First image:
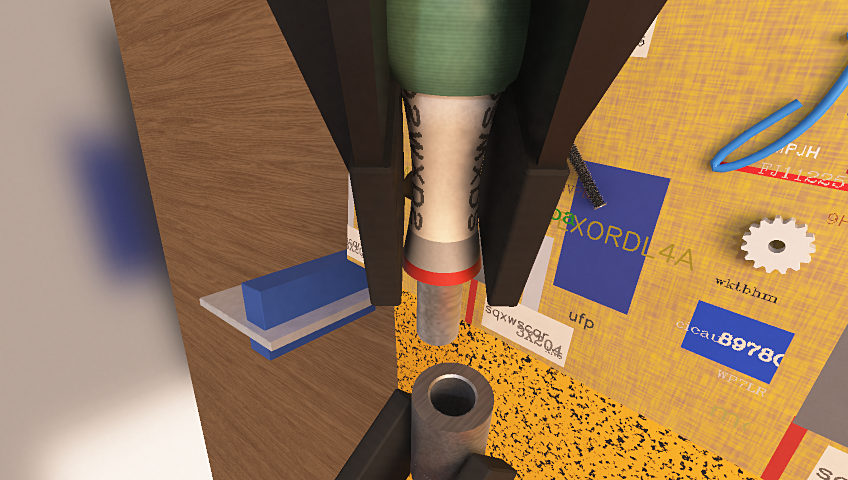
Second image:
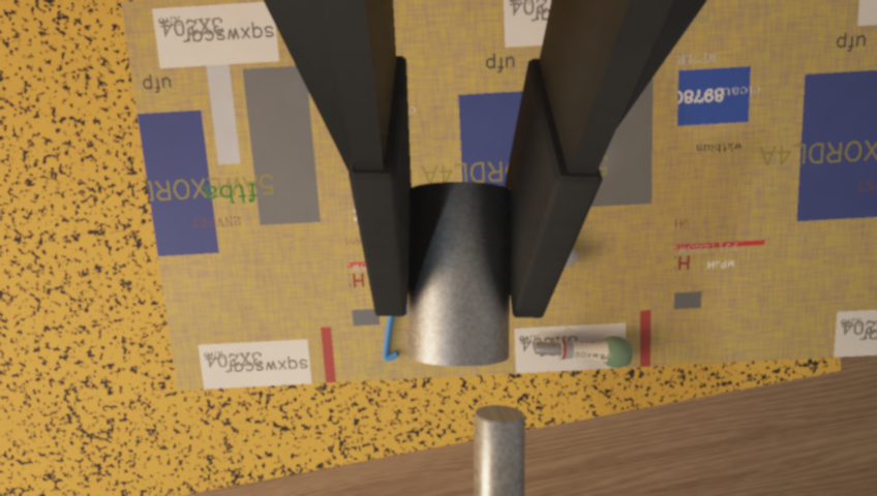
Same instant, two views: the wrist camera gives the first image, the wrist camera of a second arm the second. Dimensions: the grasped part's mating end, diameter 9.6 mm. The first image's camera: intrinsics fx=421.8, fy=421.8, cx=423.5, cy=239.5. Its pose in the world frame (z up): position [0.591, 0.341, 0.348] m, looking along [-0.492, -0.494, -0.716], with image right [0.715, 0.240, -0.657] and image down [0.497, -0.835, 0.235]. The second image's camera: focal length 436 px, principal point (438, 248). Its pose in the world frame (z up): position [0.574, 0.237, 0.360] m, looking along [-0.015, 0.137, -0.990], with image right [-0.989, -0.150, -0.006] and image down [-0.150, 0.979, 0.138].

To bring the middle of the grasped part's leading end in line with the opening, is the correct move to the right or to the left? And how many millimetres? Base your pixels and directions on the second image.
7.9 mm left
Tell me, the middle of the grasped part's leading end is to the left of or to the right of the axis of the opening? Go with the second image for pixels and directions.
right
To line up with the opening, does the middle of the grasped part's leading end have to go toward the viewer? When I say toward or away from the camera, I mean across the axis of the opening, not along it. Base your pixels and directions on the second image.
yes
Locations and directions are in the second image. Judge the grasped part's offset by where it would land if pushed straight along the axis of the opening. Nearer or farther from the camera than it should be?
farther
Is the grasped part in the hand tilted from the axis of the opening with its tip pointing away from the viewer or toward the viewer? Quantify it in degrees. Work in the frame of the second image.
0°
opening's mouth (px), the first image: (452, 394)
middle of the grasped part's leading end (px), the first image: (437, 330)
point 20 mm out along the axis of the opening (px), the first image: (458, 330)
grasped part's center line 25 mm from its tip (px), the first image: (442, 237)
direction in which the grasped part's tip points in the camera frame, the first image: [-0.02, 0.84, 0.54]
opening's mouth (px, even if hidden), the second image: (457, 354)
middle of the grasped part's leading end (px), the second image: (499, 412)
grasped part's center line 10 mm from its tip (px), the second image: (499, 466)
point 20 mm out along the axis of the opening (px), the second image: (456, 465)
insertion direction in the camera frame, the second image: [0.01, -1.00, 0.03]
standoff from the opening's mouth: 11.7 mm
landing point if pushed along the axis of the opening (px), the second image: (500, 351)
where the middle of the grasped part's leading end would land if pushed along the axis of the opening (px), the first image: (435, 365)
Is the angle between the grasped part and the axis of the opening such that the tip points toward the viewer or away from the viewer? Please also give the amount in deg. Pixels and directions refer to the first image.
0°
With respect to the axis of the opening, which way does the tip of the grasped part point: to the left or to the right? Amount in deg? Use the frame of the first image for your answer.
0°
